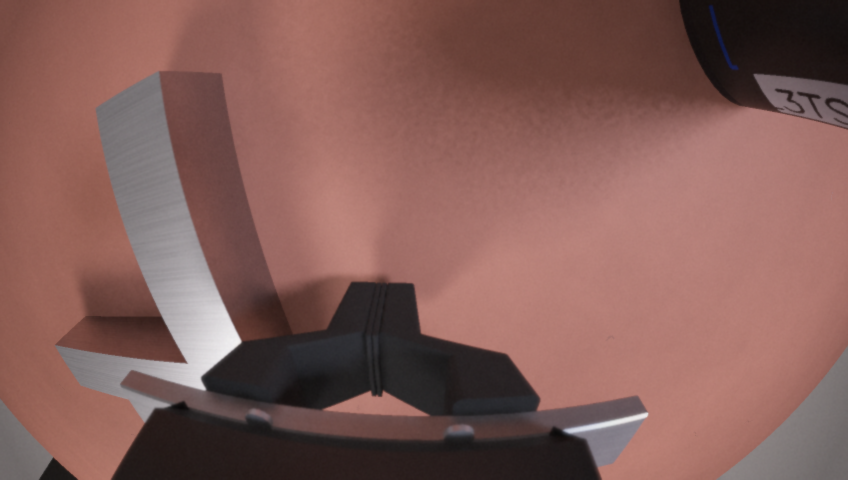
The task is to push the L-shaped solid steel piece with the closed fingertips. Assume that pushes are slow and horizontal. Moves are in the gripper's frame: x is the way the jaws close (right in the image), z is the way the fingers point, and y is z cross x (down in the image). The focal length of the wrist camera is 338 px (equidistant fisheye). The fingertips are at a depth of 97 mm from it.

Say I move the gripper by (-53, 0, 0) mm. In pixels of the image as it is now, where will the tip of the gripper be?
(225, 302)

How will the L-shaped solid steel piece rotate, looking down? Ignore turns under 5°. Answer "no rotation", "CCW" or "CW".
no rotation
